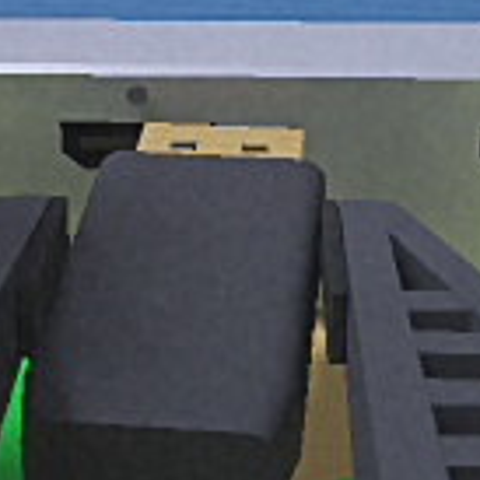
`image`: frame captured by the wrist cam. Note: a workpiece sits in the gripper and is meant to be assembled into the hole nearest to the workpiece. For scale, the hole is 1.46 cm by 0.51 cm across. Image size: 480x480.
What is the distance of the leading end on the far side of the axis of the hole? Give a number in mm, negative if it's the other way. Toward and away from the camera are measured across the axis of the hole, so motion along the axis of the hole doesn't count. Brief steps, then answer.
Leading end at (224, 147), hole at (138, 146)
Gap along the axis ≈ 8.1 mm
Pushed straight in, it lands at (227, 112)
Its miss has a component of 46.4 px nearer to the camera
Scale that way ≈ 9.83 px/mm
Offset = 46.4 / 9.83 = 4.7 mm
Answer: -4.7
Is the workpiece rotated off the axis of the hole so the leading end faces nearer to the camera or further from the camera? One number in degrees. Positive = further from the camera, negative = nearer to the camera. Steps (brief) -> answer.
If it were straight, the workpiece would be seen about 23° from end-on
It's seen about 29° from end-on
Its back end leans 29 - 23 = 6° further from the camera, so its leading end points nearer to the camera
Answer: -6
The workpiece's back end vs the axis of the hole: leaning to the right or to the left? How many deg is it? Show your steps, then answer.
Leading end at (224, 147)
30 mm back along its center line: (179, 339)
If it were straight, that would be at (211, 311)
The difference has a component of 26.7 px to the left
At about 13.8 px/mm, that's 26.7 / 13.8 = 1.9 mm
Its back end leans asin(1.9 / 30) = 4° that way, so its leading end points to the right
Answer: 4° left
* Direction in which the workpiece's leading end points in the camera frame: [0.12, -0.45, 0.88]
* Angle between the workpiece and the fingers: 13°
